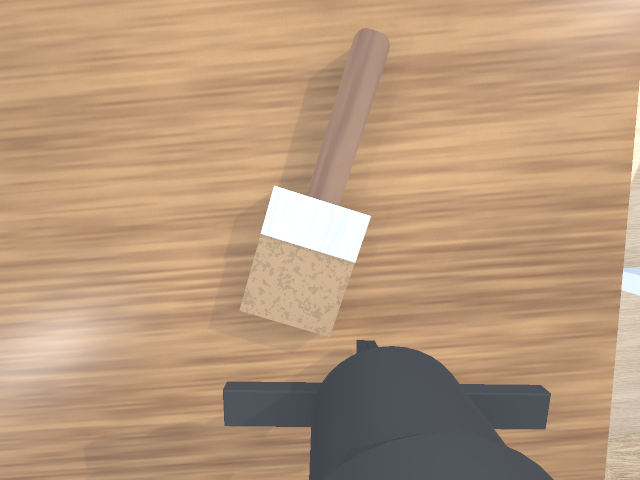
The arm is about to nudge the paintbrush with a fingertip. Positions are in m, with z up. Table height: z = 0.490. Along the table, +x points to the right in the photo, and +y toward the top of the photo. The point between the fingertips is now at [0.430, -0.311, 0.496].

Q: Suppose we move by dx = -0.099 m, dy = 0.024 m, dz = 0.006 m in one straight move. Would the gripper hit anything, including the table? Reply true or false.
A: true
